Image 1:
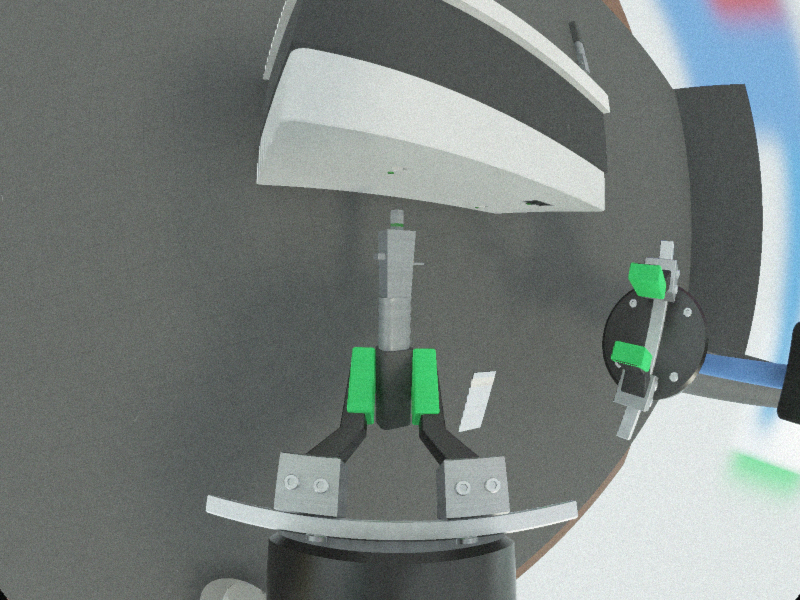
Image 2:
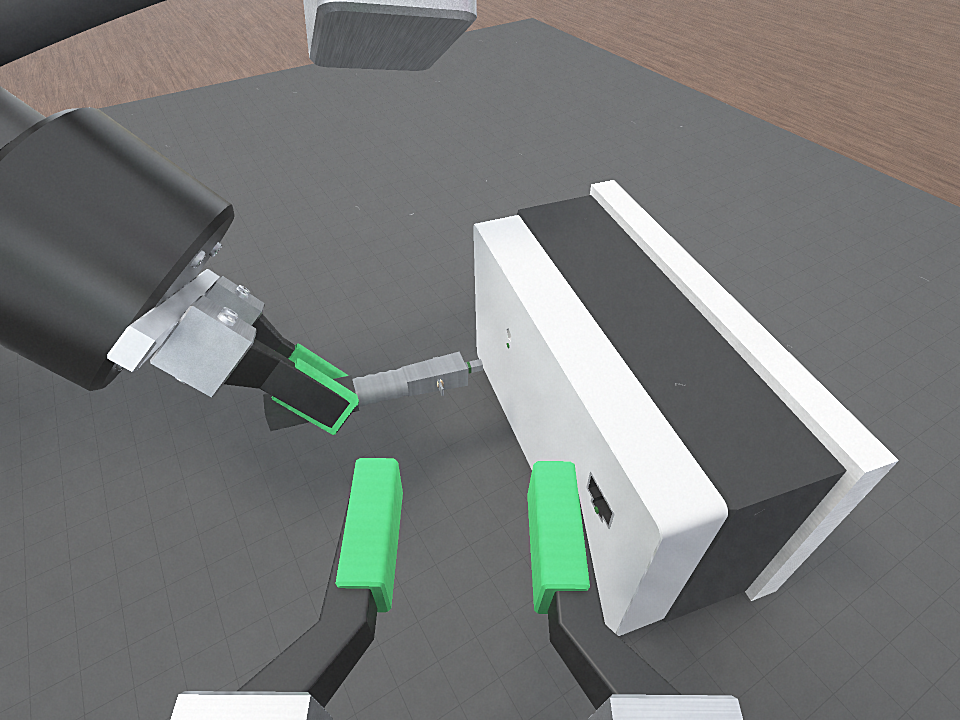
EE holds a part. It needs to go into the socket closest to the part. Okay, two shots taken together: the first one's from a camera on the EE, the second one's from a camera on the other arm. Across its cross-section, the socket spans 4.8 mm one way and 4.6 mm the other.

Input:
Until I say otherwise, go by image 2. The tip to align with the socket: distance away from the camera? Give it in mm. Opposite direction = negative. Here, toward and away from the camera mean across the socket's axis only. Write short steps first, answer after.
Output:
Image 2: tip at (481, 364), socket at (508, 334)
Image 1: tip at (397, 210), socket at (399, 168)
Let g be the gap along the axis, d the offset away from image 2's camera, and s the offset downward in image 2
s ≈ 7.7 mm
In image 2 it looks 11.9 mm out along the axis: 0.96 g + 0.27 d - 0.01 s = 11.9
In image 1 it looks 0.0 mm across the axis (right is positive): -0.95 d + 0.32 s = 0.0
Solving: g = 11.7 mm, d = 2.6 mm
So: -2.6
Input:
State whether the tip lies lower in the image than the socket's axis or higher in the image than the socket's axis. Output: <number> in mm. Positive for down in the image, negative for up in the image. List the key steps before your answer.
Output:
Tip at (481, 364), socket at (508, 334)
Gap along the axis ≈ 11.7 mm
Pushed straight in, it lands at (512, 356)
Its miss has a component of 21.8 px down in the image
Scale that way ≈ 2.83 px/mm
Offset = 21.8 / 2.83 = 7.7 mm
So: +7.7
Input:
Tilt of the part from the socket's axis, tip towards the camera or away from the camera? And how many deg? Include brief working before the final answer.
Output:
If it were straight, the part would be seen about 78° from end-on
It's seen about 75° from end-on
Its tail end leans 78 - 75 = 3° towards the camera, so its tip points away from the camera
So: away, 3 degrees
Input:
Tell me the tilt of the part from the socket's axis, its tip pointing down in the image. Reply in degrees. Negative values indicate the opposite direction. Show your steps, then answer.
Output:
Tip at (481, 364)
50 mm back along its center line: (337, 396)
If it were straight, that would be at (339, 401)
The difference has a component of 5.3 px up in the image
At about 3.03 px/mm, that's 5.3 / 3.03 = 1.7 mm
Its tail end leans asin(1.7 / 50) = 2° that way, so its tip points down in the image
So: +2
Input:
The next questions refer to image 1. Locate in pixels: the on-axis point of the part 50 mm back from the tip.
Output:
(393, 364)
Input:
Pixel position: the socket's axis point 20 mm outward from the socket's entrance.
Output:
(395, 235)
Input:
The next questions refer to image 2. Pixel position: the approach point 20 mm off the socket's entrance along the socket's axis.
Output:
(454, 348)
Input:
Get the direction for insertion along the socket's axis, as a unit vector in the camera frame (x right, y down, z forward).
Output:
[0.95, -0.25, 0.21]
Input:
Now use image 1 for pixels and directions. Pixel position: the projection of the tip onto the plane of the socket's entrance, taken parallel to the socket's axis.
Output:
(398, 175)
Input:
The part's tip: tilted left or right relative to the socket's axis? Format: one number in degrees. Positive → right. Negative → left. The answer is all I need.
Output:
-2
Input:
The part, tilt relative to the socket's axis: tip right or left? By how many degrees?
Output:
left, 2 degrees
